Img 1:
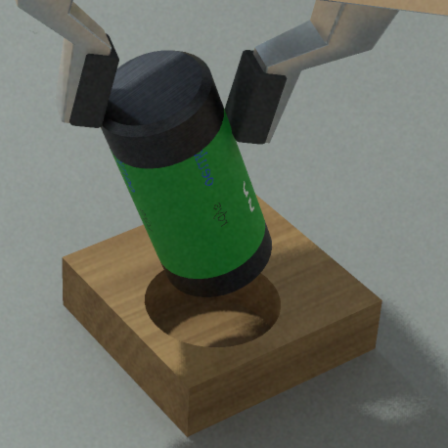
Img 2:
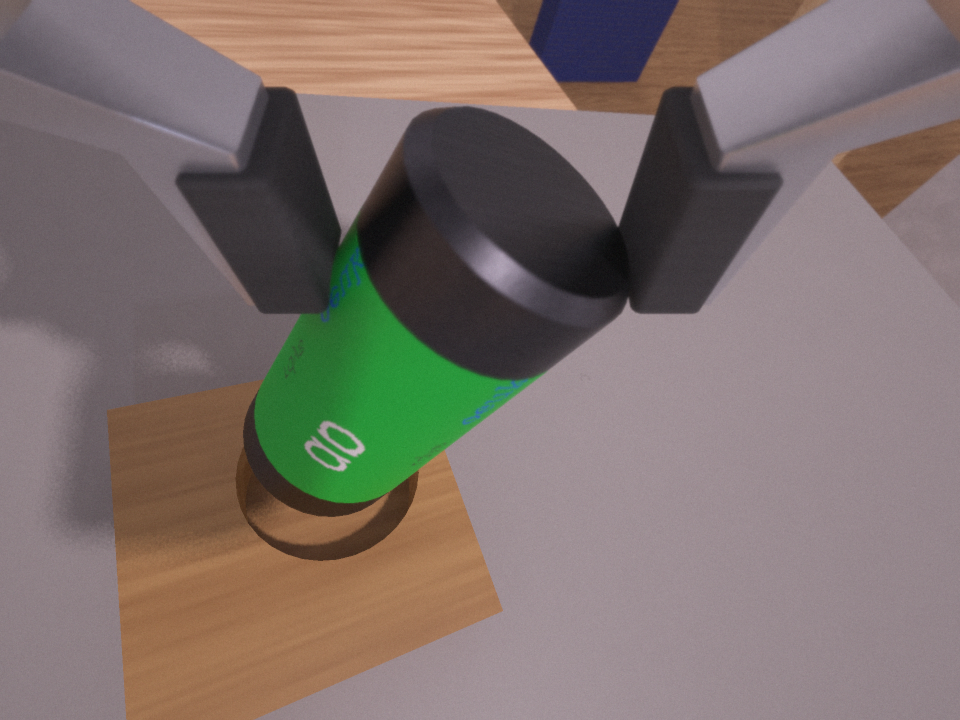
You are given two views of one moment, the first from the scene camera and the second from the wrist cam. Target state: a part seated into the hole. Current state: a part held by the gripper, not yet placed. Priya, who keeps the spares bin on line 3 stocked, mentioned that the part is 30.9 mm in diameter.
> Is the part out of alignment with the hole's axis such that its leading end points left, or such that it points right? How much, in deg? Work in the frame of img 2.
left, 20°
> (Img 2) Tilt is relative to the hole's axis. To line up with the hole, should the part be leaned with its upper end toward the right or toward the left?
Its upper end should be leaned toward the left.
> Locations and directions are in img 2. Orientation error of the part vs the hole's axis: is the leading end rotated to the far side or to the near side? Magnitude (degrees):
near side, 1°
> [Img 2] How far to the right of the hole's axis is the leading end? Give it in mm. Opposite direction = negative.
-1.4
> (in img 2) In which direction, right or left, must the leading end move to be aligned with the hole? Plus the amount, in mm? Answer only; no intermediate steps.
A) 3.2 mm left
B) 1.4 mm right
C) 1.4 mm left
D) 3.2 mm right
B
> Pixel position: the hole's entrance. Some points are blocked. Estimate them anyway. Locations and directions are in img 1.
(212,301)
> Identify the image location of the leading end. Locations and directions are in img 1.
(219,258)
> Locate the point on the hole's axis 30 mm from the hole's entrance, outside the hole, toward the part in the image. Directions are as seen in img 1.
(217,218)
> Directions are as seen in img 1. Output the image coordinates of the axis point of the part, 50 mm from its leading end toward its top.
(169,133)
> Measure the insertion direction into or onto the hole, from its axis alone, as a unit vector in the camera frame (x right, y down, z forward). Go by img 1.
[0.03, 0.79, 0.62]
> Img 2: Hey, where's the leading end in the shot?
(325,441)
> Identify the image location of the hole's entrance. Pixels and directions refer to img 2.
(331,468)
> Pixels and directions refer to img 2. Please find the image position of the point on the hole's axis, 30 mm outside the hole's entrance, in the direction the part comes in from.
(333,409)
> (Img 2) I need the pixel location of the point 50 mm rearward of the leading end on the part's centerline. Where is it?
(458,289)
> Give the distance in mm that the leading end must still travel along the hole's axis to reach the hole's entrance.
15.5 mm
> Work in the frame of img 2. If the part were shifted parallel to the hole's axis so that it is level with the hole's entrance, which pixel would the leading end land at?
(325,467)
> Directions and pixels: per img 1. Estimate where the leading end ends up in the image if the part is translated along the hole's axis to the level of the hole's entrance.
(217,300)
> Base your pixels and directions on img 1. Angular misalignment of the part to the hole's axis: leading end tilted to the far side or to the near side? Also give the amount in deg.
far side, 10°
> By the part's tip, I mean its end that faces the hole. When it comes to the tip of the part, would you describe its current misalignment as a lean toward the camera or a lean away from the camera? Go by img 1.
Away
